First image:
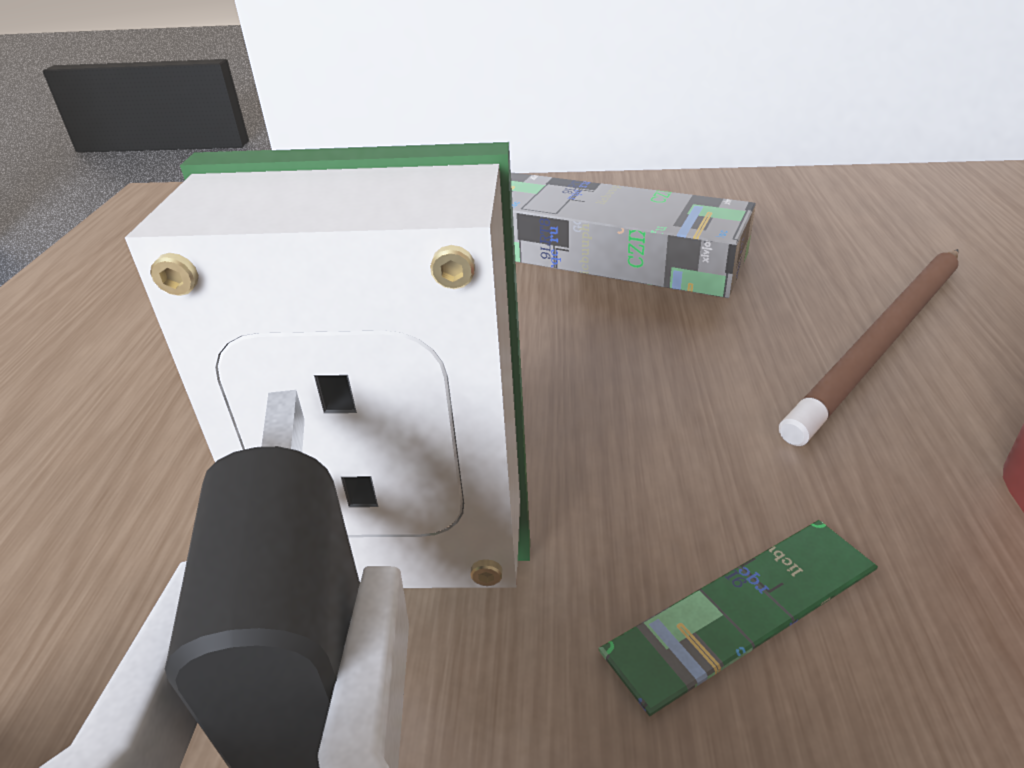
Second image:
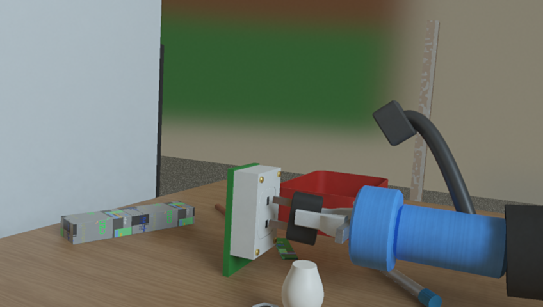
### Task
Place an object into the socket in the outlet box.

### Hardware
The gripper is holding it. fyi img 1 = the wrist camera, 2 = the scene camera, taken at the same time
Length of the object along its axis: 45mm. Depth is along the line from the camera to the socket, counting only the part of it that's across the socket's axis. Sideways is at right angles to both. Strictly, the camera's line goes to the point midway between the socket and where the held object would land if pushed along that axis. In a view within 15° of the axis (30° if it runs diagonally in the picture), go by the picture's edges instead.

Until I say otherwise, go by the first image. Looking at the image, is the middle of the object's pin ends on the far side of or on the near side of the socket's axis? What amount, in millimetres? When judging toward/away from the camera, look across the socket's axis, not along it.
near side, 0.9 mm
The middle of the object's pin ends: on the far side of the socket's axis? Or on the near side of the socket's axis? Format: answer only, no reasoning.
near side
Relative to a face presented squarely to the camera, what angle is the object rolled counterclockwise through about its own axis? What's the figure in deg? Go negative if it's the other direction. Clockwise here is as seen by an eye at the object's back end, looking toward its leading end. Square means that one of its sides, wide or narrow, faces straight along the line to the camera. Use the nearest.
14
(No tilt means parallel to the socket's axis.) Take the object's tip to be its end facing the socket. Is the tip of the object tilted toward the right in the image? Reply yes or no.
no
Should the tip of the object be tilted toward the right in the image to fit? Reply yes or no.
yes
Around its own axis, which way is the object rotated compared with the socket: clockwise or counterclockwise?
clockwise
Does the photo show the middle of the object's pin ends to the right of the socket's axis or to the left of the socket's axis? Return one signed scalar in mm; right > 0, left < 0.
-6.6
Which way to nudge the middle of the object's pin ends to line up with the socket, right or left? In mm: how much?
right, 6.6 mm
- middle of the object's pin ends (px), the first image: (301, 453)
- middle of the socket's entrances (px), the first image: (348, 445)
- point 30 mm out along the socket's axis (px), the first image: (300, 593)
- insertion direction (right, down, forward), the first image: [0.03, -0.60, 0.80]
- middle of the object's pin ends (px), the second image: (270, 210)
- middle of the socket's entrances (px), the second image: (267, 212)
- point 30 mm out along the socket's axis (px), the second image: (297, 217)
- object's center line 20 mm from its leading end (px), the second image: (292, 215)
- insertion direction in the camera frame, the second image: [-0.91, -0.10, 0.40]
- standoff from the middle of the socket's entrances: 5.8 mm
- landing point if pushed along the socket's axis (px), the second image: (264, 209)
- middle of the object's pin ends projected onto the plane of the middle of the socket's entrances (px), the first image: (311, 429)
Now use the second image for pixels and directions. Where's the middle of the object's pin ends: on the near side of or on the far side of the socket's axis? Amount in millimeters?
near side, 6.4 mm
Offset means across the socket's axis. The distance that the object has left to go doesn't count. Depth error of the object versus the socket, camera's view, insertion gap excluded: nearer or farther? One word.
nearer
